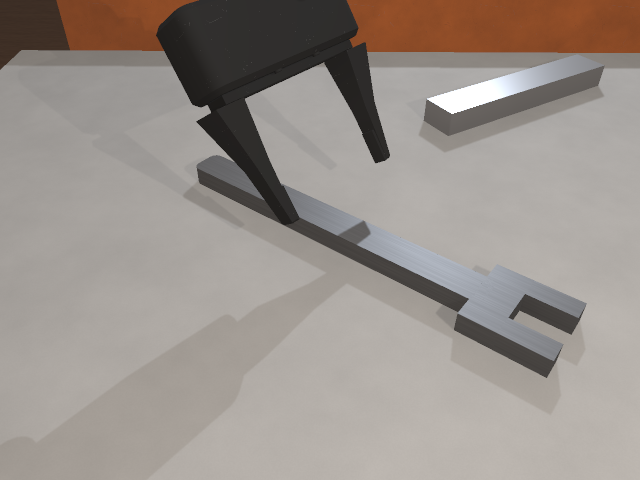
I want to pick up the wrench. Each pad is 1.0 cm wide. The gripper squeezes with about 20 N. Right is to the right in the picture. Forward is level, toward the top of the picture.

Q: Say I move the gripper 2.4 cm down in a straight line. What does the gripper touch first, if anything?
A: Nothing
